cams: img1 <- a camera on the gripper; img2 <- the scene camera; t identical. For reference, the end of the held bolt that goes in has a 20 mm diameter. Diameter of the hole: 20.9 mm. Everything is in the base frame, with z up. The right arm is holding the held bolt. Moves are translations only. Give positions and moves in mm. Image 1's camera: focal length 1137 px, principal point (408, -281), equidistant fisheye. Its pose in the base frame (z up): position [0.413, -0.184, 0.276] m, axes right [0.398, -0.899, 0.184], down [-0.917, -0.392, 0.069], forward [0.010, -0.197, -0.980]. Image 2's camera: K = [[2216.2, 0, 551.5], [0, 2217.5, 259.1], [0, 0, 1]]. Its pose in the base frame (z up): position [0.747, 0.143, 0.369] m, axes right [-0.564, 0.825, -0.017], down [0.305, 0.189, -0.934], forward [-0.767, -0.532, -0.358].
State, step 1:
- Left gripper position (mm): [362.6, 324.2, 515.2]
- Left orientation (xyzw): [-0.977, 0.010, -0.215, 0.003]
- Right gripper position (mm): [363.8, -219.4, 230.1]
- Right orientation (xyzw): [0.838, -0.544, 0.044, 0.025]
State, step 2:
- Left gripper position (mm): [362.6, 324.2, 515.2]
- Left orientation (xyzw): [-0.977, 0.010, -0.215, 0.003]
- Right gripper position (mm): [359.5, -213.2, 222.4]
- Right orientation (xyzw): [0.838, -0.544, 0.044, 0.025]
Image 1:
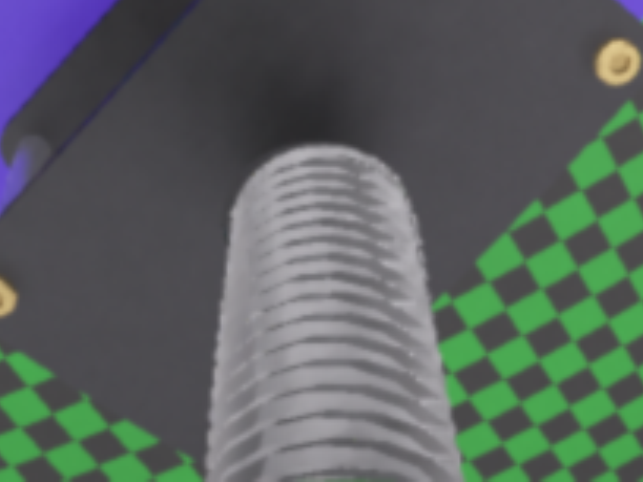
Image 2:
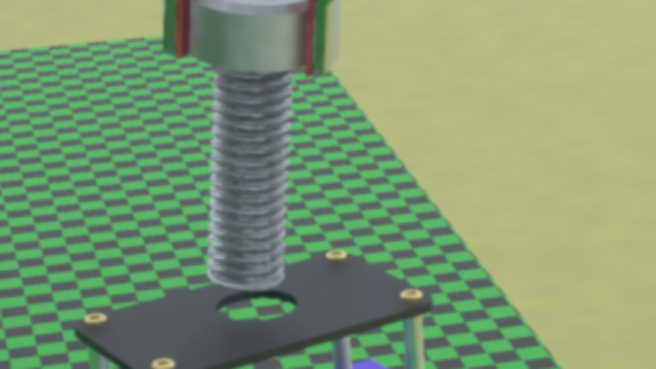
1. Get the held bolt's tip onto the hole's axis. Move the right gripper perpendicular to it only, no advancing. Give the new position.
[354.6, -214.8, 222.4]
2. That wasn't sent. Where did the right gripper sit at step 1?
[363.8, -219.4, 230.1]
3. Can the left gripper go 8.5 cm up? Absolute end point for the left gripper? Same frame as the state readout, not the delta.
[362.6, 324.2, 600.2]
